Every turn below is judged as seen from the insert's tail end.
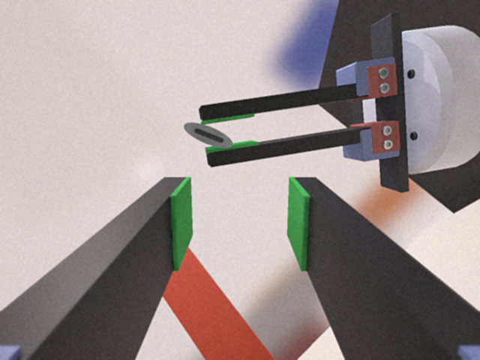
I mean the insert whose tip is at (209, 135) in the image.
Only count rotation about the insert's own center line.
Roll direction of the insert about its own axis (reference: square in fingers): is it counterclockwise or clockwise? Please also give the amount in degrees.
Counterclockwise, 31°
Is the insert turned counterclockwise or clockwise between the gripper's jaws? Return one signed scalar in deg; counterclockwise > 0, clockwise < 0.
31
